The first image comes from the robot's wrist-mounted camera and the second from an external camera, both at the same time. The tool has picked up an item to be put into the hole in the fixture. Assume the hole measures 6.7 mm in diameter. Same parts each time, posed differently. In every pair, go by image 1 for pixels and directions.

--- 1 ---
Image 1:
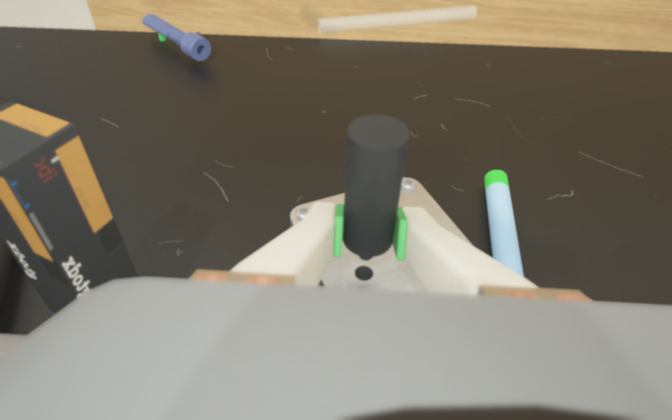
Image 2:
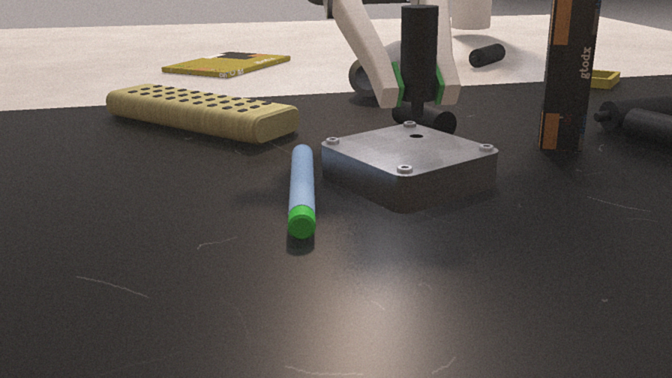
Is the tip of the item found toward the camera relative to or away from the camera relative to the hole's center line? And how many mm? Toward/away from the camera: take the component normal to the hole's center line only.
0.0 mm

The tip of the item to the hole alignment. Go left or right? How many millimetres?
0.0 mm

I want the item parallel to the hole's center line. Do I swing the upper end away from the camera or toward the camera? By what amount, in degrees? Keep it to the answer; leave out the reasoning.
0.0 degrees
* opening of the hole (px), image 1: (363, 273)

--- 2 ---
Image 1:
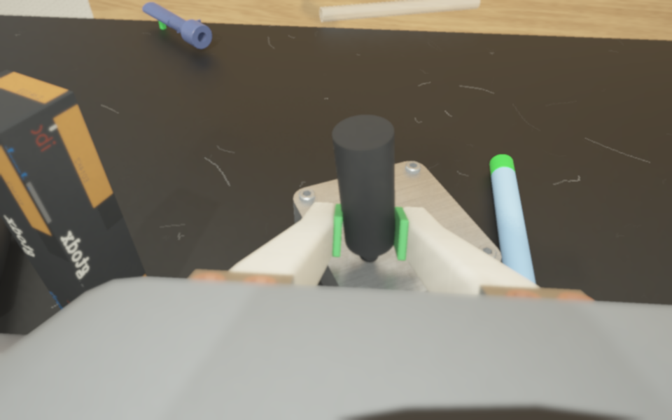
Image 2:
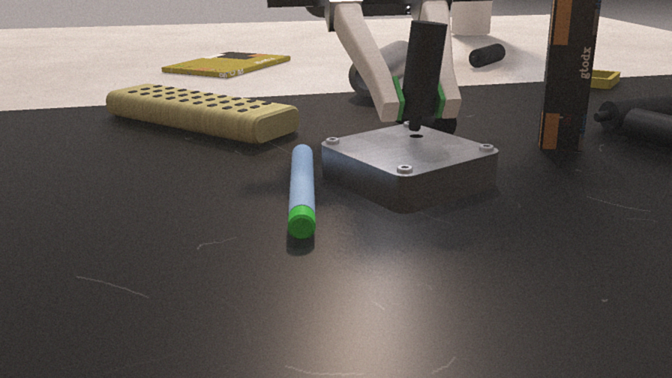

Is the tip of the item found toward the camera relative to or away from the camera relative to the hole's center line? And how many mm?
toward, 2.2 mm

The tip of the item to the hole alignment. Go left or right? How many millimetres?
left, 0.8 mm
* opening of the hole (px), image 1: (368, 254)

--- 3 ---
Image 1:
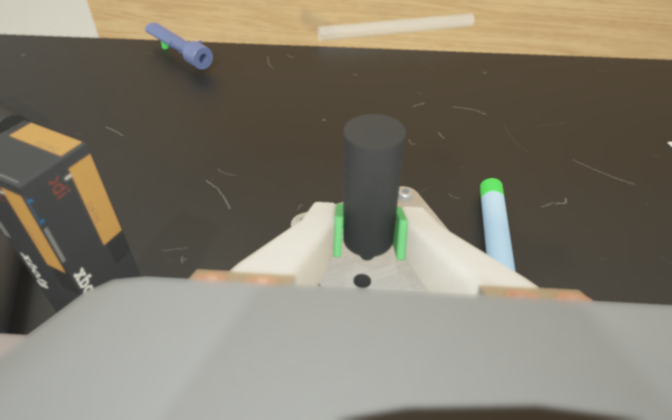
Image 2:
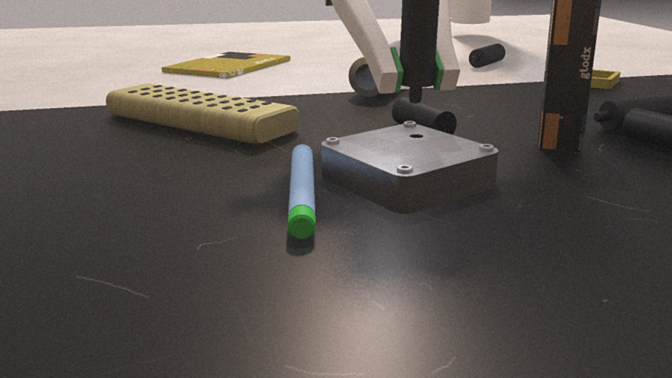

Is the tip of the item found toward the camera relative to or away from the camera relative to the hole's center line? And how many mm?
toward, 1.6 mm

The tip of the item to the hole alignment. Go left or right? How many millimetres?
left, 0.8 mm

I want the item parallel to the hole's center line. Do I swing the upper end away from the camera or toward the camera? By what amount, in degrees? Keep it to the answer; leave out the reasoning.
0.0 degrees
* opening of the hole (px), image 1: (362, 280)
